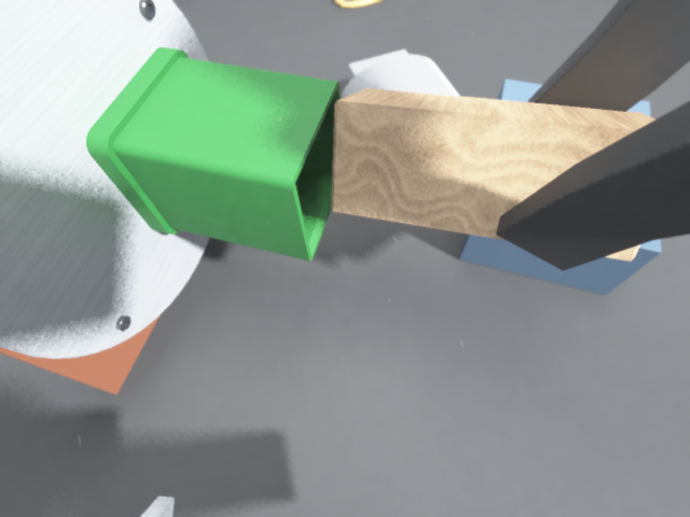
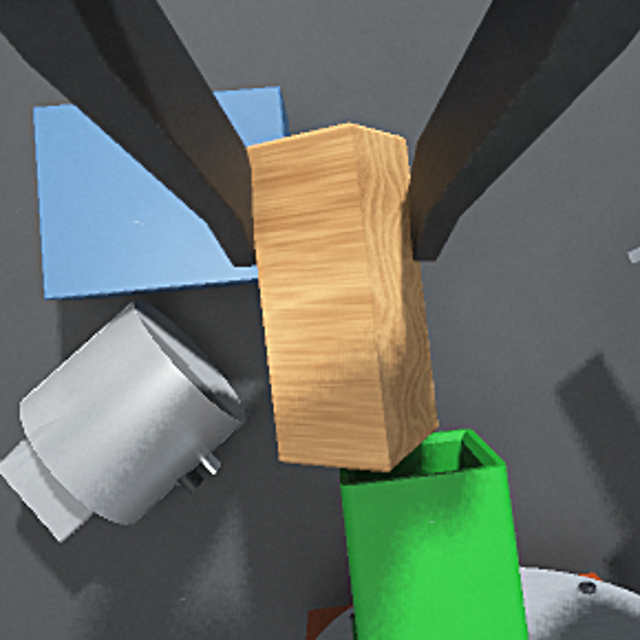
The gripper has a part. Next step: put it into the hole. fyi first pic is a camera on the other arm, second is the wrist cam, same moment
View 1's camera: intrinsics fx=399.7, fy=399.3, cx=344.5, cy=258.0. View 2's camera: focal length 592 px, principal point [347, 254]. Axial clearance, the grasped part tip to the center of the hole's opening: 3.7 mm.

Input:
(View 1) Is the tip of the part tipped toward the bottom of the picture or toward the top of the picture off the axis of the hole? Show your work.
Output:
Tip at [347, 146]
50 mm back along its center line: [517, 168]
If it were straight, that would be at [513, 177]
The difference has a component of 9.0 px toward the top of the picture
At about 3.65 px/mm, that's 9.0 / 3.65 = 2.5 mm
Its back end leans asin(2.5 / 50) = 3° that way, so its tip points toward the bottom of the picture
Final answer: down
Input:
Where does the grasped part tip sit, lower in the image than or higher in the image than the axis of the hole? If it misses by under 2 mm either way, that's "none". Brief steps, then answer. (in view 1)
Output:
Tip at [347, 146], hole at [324, 177]
Gap along the axis ≈ 3.7 mm
Pushed straight in, it lands at [336, 144]
Its miss has a component of 34.2 px toward the top of the picture
Scale that way ≈ 3.36 px/mm
Offset = 34.2 / 3.36 = 10.2 mm
Final answer: higher
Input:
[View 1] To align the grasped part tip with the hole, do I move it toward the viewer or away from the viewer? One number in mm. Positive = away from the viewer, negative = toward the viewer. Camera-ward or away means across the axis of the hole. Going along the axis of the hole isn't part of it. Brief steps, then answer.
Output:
View 1: tip at [347, 146], hole at [324, 177]
View 2: tip at [362, 446], hole at [413, 453]
Let g be the gap along the axis, d the offset away from view 1's camera, and s the offset downward in view 1
s ≈ -10.2 mm
In view 1 it looks 5.6 mm out along the axis: 0.97 g + 0.26 d + 0.01 s = 5.6
In view 2 it looks -13.1 mm across the axis (right is positive): -0.73 d + 0.68 s = -13.1
Solving: g = 3.6 mm, d = 8.4 mm
Final answer: -8.4
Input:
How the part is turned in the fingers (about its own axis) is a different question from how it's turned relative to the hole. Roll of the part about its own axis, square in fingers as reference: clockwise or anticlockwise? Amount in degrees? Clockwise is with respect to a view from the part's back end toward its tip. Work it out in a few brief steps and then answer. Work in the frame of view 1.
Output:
Across its tip, its midline runs from [345, 191] to [350, 97]
Square in the fingers, that would run from [352, 178] to [342, 107]
So it's rolled about 31° clockwise
Final answer: clockwise, 31 degrees
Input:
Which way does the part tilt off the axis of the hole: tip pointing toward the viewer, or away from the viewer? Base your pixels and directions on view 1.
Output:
away
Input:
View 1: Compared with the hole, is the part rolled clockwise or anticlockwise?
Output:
clockwise
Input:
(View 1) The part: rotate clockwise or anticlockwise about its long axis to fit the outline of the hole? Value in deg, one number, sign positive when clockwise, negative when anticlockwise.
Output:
-31
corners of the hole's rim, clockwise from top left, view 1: [336, 97], [341, 173], [313, 248], [299, 182]
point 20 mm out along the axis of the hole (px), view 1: [389, 190]
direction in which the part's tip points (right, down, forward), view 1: [-0.95, -0.19, 0.24]
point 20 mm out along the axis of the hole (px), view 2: [404, 377]
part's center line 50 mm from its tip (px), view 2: [340, 257]
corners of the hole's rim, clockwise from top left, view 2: [352, 446], [460, 432], [488, 463], [355, 480]
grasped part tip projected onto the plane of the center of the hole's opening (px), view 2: [364, 460]
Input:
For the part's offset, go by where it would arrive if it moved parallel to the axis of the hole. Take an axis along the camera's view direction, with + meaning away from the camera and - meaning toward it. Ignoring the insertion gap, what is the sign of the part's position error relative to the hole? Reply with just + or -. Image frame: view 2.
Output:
-
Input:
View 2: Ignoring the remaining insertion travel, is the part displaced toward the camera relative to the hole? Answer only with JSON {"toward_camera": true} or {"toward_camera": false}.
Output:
{"toward_camera": true}
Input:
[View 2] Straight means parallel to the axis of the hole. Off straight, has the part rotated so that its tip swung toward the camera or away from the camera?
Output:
Away from the camera
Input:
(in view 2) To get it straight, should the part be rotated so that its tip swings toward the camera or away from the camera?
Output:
Toward the camera
